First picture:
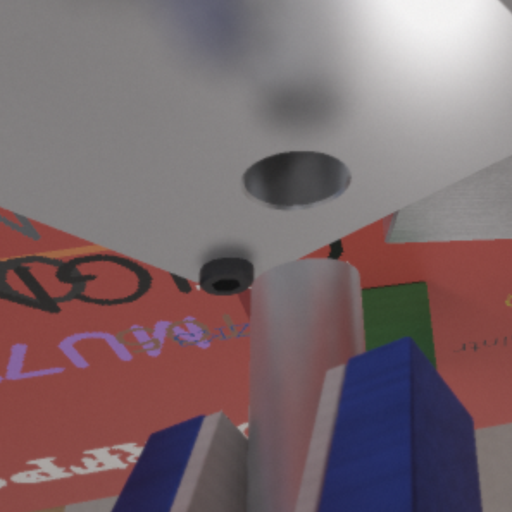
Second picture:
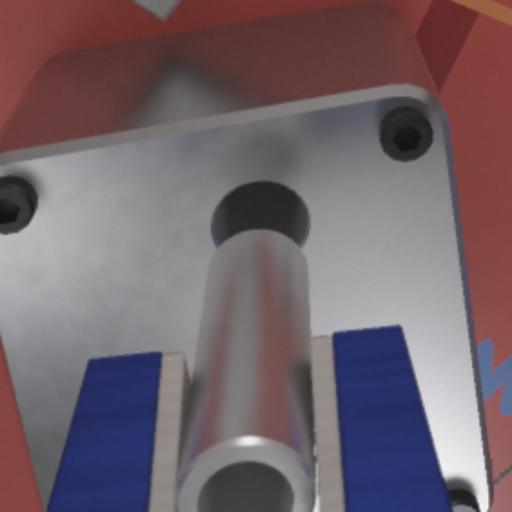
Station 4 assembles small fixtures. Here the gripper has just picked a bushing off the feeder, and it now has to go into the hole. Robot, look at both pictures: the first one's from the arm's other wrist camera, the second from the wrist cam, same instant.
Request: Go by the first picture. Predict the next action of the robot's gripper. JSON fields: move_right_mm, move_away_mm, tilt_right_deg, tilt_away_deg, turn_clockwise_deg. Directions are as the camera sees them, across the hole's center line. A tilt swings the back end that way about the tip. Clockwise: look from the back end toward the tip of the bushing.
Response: {"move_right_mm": -0.9, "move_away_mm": -1.3, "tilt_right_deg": -1, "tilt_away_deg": 0, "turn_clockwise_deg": 0}
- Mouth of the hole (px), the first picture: (296, 181)
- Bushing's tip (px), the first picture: (306, 284)
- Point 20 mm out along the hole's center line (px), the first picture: (296, 375)
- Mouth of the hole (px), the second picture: (260, 225)
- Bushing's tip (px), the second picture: (258, 275)
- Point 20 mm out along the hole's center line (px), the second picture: (257, 354)
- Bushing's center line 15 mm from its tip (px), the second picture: (252, 388)
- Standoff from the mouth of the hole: 11.0 mm
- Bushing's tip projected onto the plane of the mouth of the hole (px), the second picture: (259, 213)
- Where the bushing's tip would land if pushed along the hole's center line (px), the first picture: (305, 187)
